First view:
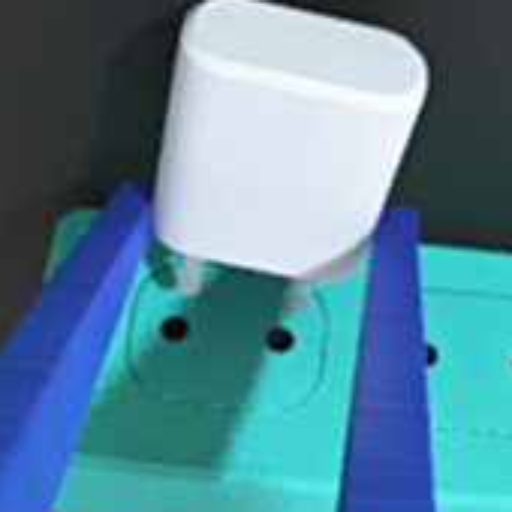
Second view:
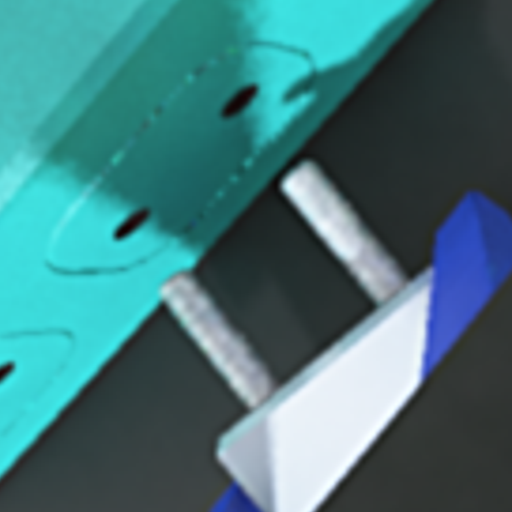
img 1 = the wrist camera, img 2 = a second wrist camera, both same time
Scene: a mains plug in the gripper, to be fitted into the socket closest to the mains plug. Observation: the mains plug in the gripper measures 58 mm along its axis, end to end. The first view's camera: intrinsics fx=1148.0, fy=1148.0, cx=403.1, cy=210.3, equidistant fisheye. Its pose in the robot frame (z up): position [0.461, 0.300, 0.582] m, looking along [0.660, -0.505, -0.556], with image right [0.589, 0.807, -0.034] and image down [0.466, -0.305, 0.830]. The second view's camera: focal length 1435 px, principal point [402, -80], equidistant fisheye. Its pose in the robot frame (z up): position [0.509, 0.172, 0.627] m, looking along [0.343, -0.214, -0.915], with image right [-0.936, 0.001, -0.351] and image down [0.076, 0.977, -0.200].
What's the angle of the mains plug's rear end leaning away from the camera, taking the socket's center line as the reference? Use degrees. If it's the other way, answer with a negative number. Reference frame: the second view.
+10
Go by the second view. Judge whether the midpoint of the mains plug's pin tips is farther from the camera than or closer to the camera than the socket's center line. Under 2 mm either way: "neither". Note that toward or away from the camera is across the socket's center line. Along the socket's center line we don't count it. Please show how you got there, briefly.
The second view: tip at [232, 225], socket at [184, 164]
The first view: tip at [240, 298], socket at [227, 334]
Let g be the gap along the axis, d the offset away from the second view's camera, and s the offset to the right in the second view
s ≈ -0.5 mm
In the second view it looks 8.5 mm out along the axis: 0.93 g + 0.38 d = 8.5
In the first view it looks 6.4 mm out along the axis: 0.45 g + 0.81 d + 0.36 s = 6.4
Solving: g = 7.5 mm, d = 3.9 mm
Final answer: Farther
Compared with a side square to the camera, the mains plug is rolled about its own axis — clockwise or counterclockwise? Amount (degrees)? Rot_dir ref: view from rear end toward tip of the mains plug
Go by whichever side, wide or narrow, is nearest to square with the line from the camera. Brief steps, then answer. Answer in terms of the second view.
Across its tip, its midline runs from [158, 289] to [308, 159]
Square to the camera, that would run from [149, 290] to [314, 161]
So it's rolled about 18° counterclockwise
Final answer: Counterclockwise, 18°
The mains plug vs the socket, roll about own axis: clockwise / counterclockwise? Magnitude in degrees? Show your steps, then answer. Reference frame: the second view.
Across its tip, its midline runs from [158, 289] to [308, 159]
Matched to the socket, that would run from [160, 288] to [307, 159]
So it's rolled about 2° clockwise
Final answer: Clockwise, 2°
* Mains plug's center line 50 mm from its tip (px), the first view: [295, 88]
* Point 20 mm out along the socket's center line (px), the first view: [229, 278]
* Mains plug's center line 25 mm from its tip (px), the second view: [376, 403]
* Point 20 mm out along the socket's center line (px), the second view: [302, 297]
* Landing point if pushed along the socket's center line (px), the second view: [189, 177]
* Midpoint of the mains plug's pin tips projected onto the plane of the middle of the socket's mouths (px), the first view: [239, 318]
